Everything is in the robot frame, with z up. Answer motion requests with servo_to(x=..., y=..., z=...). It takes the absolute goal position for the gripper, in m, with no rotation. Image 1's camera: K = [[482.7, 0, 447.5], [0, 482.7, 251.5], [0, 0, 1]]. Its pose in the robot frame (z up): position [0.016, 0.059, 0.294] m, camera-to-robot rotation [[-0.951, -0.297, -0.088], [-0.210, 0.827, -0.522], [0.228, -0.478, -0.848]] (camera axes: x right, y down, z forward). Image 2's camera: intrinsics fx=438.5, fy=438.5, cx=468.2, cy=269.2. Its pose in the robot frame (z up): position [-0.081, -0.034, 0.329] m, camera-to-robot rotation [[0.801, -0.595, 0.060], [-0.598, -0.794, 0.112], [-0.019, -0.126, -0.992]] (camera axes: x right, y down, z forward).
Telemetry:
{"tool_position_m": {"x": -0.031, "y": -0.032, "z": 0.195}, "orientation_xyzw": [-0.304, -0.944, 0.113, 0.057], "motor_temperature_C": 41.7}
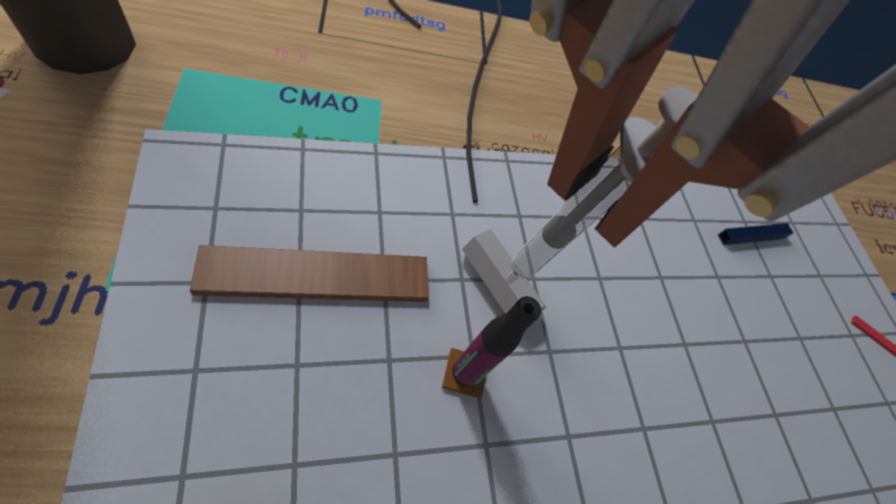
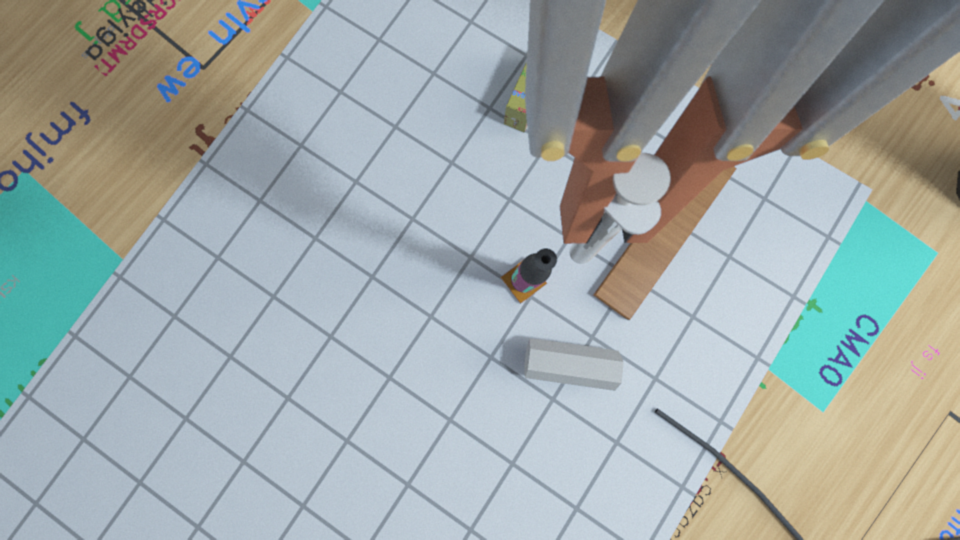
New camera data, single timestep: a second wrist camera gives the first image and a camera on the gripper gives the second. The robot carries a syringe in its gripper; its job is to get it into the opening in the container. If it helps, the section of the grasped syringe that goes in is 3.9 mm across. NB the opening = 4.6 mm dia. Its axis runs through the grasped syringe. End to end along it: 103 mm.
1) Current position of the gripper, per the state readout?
{"x": -0.031, "y": -0.032, "z": 0.195}
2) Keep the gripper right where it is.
servo_to(x=-0.031, y=-0.032, z=0.195)
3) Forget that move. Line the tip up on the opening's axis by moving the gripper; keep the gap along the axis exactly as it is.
servo_to(x=-0.042, y=-0.024, z=0.195)
